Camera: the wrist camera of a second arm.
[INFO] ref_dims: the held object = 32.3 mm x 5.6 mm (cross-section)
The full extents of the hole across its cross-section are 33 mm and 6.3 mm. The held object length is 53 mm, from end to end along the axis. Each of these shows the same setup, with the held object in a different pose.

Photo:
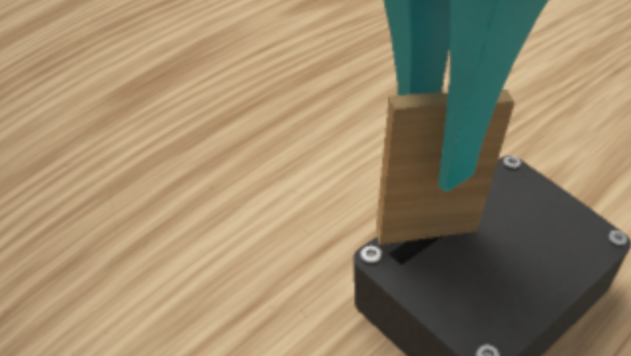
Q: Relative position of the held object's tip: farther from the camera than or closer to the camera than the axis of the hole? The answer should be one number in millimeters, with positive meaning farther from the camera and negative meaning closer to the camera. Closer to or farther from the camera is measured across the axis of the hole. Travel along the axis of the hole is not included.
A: -2.4
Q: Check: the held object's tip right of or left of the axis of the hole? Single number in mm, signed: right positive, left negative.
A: -1.6
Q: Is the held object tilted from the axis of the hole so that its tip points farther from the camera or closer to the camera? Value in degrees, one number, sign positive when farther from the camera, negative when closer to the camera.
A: 2
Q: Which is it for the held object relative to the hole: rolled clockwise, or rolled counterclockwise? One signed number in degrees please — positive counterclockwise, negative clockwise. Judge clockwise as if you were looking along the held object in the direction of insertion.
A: -29
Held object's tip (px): (426, 231)

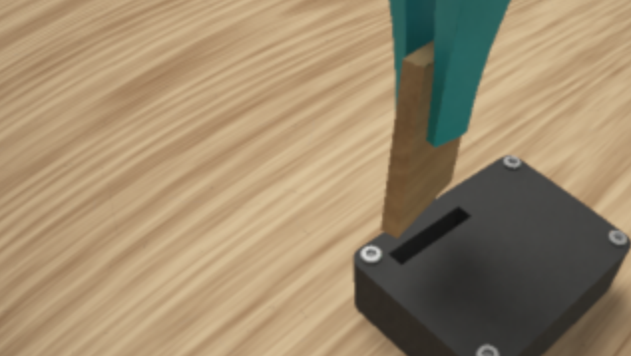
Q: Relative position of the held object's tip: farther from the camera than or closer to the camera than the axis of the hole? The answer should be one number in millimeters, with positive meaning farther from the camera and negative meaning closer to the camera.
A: -6.7
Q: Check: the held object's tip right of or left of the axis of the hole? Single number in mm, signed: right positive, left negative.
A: -5.2
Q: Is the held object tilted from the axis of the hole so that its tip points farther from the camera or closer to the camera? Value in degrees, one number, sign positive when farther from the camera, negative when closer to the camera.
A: -4
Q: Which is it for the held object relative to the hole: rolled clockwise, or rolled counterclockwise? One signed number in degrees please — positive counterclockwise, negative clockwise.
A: 15
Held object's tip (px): (418, 204)
